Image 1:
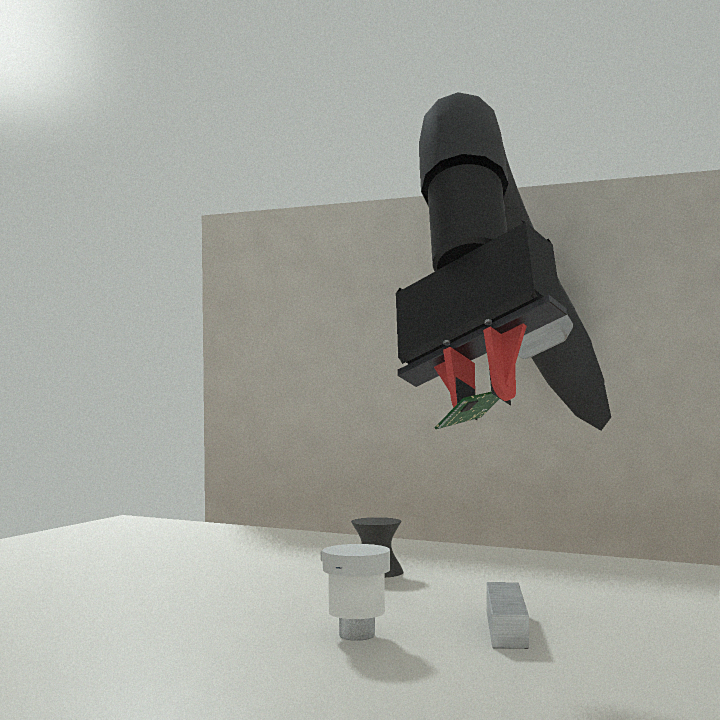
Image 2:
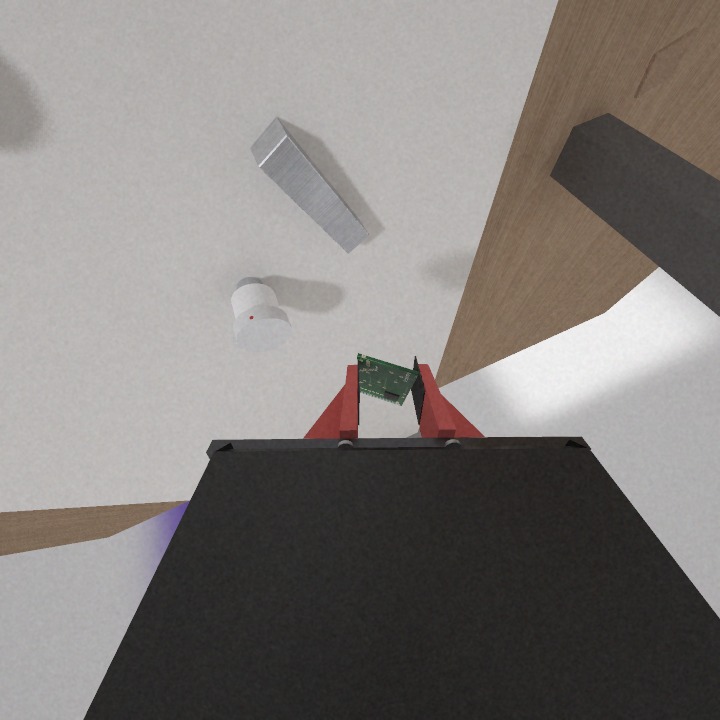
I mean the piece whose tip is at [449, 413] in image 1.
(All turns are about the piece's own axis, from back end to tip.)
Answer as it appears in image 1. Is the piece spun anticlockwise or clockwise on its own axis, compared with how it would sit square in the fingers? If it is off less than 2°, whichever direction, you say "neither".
anticlockwise
